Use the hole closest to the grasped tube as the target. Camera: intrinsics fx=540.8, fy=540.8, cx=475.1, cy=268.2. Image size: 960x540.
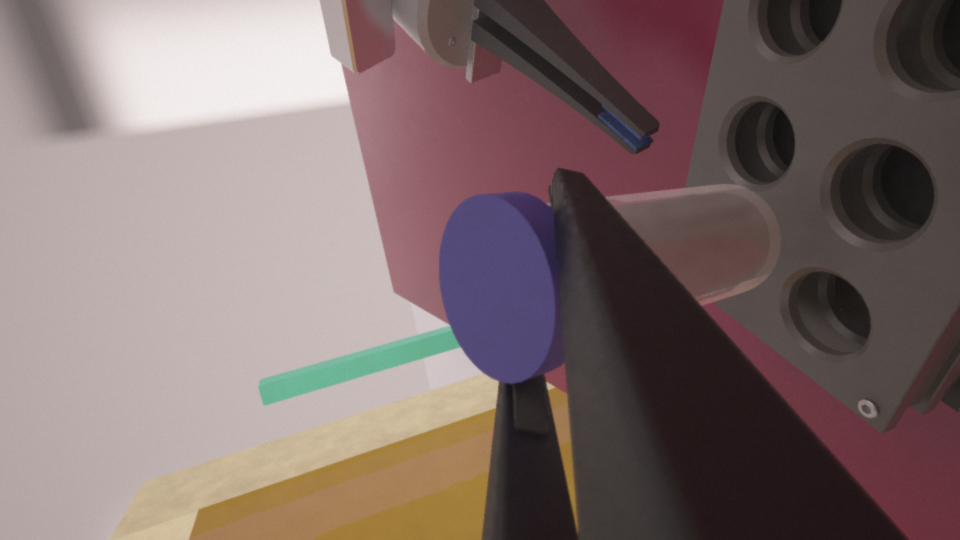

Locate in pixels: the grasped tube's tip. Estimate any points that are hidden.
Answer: [726, 238]
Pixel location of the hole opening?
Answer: [872, 195]
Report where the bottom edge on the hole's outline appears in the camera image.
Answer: [888, 244]
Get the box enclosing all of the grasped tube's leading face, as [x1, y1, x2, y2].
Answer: [682, 189, 777, 287]
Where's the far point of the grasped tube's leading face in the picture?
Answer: [684, 249]
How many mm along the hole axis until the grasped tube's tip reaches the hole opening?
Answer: 47.8 mm
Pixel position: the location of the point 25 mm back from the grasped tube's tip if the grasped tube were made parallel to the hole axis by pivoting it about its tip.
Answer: [636, 263]
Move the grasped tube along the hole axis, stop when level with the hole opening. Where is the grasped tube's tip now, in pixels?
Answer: [870, 198]
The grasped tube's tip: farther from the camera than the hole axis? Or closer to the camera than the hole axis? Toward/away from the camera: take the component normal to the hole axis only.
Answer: Farther
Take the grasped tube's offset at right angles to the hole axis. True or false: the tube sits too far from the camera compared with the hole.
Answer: True
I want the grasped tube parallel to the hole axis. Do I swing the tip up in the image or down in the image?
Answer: Up
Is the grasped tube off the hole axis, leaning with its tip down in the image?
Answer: Yes
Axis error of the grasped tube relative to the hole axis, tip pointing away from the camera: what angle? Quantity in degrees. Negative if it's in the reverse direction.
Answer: 17
